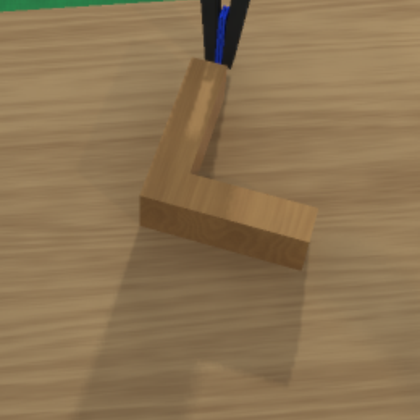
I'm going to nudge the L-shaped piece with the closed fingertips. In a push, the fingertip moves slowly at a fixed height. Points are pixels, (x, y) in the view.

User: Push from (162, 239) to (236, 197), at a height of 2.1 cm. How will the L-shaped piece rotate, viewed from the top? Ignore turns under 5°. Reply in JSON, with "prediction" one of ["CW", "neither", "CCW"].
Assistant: {"prediction": "CCW"}
